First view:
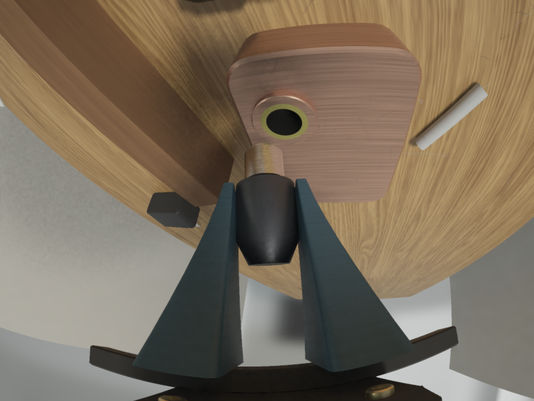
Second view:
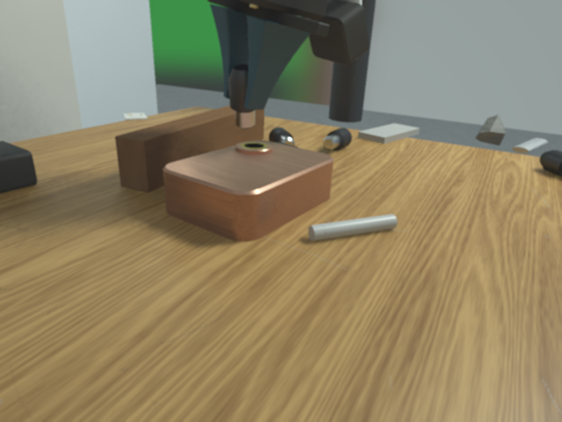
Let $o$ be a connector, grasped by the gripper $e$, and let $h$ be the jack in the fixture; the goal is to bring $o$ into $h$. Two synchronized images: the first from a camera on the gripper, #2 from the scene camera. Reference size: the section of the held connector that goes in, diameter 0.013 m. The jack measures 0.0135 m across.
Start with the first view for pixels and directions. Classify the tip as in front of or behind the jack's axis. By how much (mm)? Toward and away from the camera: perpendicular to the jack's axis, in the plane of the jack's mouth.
Behind, 3 mm
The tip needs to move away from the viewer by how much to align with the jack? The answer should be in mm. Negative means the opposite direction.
-3
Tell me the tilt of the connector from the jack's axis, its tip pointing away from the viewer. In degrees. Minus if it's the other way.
-9
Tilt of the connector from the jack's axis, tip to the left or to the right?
Left
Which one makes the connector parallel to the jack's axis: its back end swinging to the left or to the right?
Left
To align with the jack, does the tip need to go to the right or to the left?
Right
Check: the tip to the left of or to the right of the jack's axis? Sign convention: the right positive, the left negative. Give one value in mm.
-6
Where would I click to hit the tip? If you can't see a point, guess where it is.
[263, 150]
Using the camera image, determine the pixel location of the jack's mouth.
[284, 122]
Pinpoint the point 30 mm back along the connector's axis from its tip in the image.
[267, 236]
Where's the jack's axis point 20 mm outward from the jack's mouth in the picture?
[279, 164]
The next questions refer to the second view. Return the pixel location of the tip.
[245, 126]
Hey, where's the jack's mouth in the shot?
[254, 145]
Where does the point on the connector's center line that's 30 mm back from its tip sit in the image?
[243, 81]
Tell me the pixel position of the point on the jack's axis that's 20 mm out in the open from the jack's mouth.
[254, 115]
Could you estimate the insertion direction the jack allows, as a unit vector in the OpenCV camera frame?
[-0.04, 0.92, 0.40]
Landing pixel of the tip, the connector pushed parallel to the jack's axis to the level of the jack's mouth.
[245, 144]
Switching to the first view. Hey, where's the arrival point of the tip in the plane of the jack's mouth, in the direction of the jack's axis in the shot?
[267, 126]
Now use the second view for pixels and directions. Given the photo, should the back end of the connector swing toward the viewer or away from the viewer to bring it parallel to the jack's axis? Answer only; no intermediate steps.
Away
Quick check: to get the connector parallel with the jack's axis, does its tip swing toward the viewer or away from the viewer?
Toward
